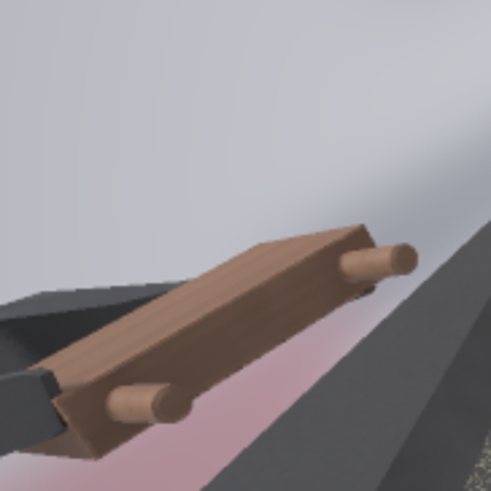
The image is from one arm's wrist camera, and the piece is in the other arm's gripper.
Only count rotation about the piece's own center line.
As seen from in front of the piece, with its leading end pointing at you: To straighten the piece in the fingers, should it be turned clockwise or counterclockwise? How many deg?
11° clockwise
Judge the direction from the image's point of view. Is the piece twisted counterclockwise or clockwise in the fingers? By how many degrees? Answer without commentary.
11° counterclockwise
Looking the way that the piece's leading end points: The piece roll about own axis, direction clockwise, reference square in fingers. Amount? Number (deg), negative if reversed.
+11
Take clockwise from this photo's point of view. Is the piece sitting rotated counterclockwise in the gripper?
yes
